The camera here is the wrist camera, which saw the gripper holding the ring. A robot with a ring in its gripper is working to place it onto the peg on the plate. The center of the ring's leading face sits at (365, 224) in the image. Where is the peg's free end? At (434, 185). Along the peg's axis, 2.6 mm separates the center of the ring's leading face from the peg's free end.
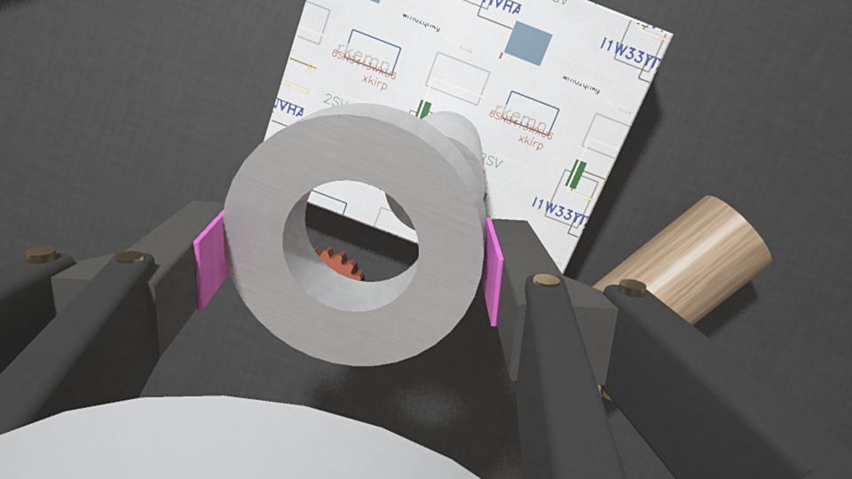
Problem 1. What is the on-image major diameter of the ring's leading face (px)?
241 px
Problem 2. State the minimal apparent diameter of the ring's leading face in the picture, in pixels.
223 px
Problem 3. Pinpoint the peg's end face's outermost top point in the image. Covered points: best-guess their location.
(434, 135)
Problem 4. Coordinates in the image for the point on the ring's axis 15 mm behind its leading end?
(352, 244)
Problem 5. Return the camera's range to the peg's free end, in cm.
16.3 cm
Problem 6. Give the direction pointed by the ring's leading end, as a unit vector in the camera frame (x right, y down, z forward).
[0.13, -0.33, 0.93]
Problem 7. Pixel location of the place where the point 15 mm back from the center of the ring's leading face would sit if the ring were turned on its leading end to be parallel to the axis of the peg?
(355, 240)
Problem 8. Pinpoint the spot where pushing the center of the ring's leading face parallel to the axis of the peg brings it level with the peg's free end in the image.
(367, 221)
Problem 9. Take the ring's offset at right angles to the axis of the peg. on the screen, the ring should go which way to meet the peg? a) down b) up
b
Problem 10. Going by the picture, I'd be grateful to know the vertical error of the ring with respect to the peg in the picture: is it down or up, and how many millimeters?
Down, 9 mm
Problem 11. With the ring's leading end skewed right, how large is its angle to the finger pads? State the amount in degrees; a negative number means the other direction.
7
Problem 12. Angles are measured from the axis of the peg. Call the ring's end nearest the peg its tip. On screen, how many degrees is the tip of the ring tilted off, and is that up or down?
4°, up
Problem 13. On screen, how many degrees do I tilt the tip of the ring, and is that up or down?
4°, down
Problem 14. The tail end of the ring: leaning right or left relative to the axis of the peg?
left
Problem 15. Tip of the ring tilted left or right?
Right
